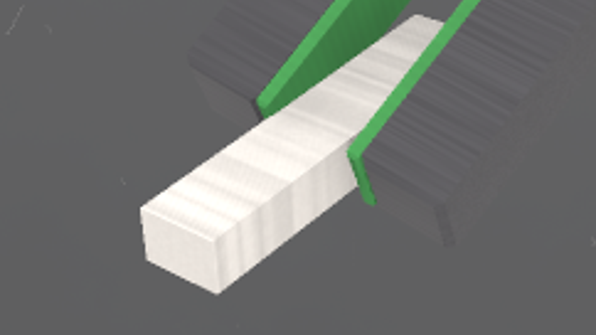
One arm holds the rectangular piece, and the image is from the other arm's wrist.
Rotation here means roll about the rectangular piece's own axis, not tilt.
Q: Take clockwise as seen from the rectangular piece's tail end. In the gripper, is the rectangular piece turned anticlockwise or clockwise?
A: clockwise

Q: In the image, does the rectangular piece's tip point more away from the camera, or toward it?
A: toward
